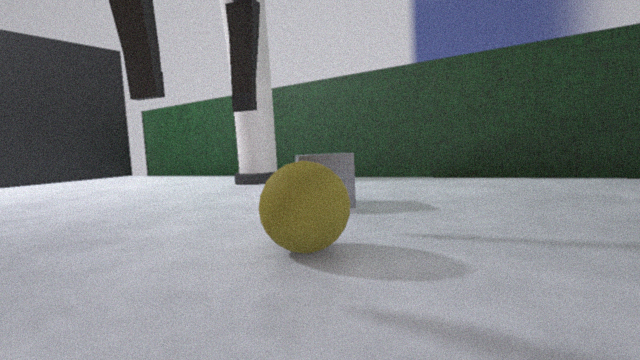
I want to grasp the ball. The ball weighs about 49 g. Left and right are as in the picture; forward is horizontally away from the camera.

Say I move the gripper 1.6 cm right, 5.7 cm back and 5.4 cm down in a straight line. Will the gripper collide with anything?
No.
